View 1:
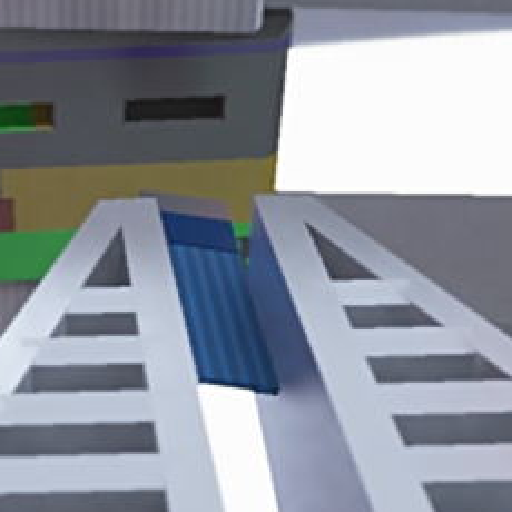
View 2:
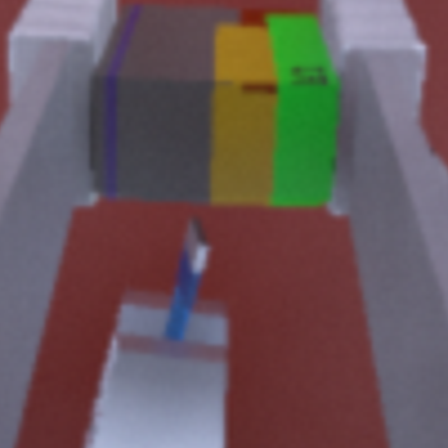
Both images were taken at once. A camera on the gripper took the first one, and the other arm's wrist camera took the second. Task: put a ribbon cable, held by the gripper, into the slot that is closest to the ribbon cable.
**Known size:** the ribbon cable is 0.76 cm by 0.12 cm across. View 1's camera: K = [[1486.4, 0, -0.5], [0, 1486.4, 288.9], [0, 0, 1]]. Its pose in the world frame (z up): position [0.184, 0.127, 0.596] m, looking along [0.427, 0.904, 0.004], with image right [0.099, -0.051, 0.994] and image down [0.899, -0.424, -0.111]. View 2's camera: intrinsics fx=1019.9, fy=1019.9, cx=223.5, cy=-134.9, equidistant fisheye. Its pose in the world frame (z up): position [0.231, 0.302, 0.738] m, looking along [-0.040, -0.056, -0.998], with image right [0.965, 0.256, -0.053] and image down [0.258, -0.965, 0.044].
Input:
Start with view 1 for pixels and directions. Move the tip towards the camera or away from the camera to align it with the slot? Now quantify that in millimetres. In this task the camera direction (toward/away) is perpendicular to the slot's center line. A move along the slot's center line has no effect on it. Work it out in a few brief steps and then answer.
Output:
View 1: tip at (181, 201), slot at (173, 111)
View 2: tip at (199, 231), slot at (167, 173)
Let g be the gap along the axis, d the offset away from view 1's camera, and s the offset to the right in view 1
s ≈ -1.0 mm
In view 1 it looks 7.9 mm out along the axis: 0.53 g + 0.85 d + 0.01 s = 7.9
In view 2 it looks 7.7 mm out along the axis: 0.92 g + 0.1 d + 0.37 s = 7.7
Solving: g = 8.3 mm, d = 4.1 mm
Final answer: towards, 4.1 mm

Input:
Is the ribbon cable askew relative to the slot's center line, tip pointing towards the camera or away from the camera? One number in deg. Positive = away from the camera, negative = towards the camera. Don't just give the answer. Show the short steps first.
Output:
If it were straight, the ribbon cable would be seen about 36° from end-on
It's seen about 25° from end-on
Its back end leans 36 - 25 = 11° towards the camera, so its tip points away from the camera
Final answer: 11

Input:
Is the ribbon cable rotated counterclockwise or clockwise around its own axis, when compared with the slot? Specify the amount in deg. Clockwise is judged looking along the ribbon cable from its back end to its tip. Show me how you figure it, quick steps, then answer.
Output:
Across its tip, its midline runs from (139, 195) to (223, 207)
Matched to the slot, that would run from (138, 202) to (224, 200)
So it's rolled about 11° clockwise
Final answer: clockwise, 11°

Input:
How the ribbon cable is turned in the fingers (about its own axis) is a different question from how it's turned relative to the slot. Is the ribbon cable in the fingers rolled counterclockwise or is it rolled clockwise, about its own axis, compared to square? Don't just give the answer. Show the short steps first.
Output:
Across its tip, its midline runs from (139, 195) to (223, 207)
Square in the fingers, that would run from (138, 202) to (224, 200)
So it's rolled about 11° clockwise
Final answer: clockwise
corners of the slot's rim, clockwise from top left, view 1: (125, 101), (222, 97), (220, 120), (125, 124)
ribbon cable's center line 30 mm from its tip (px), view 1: (224, 375)
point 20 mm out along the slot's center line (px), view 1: (203, 240)
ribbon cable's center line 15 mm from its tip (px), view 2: (176, 324)
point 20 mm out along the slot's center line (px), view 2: (165, 306)
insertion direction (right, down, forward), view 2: [0.03, -1.00, -0.09]
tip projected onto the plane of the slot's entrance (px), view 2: (201, 174)
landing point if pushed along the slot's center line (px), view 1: (170, 150)
